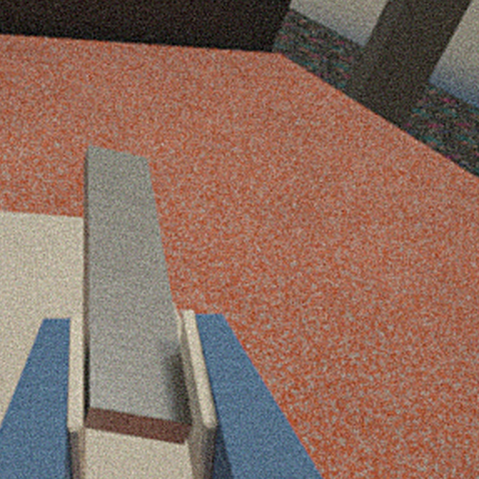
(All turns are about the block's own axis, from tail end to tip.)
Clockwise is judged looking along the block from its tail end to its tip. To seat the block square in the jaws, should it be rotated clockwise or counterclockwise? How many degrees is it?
16° counterclockwise
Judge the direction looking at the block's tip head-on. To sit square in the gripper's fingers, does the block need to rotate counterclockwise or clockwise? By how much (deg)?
16° clockwise
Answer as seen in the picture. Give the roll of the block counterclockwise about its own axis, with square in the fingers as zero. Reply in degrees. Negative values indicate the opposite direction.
-16
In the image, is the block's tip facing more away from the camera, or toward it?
Away
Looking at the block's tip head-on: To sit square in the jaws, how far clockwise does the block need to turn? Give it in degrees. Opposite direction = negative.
16
